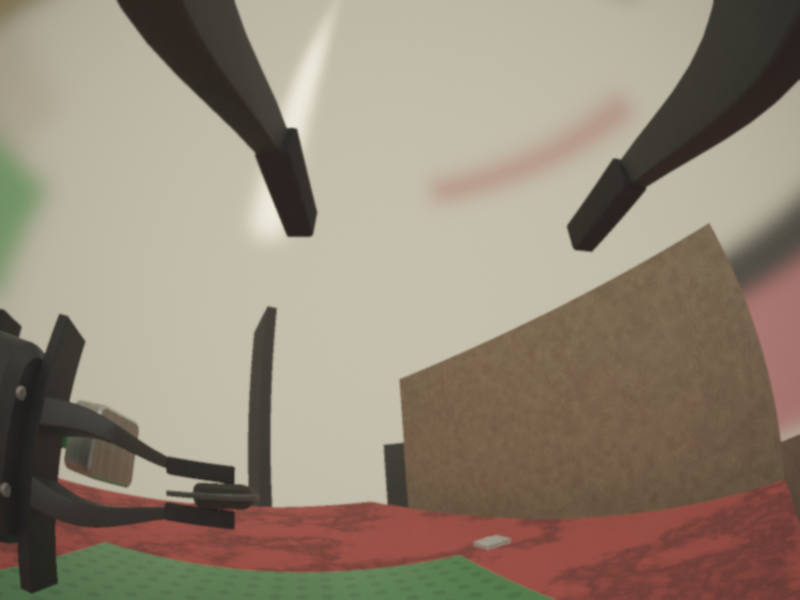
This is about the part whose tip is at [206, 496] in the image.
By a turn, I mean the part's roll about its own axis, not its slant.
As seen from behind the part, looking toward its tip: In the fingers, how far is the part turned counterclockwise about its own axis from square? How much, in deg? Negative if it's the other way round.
-4.4

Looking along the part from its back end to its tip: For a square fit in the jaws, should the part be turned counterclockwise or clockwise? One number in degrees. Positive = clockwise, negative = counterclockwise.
-4.4
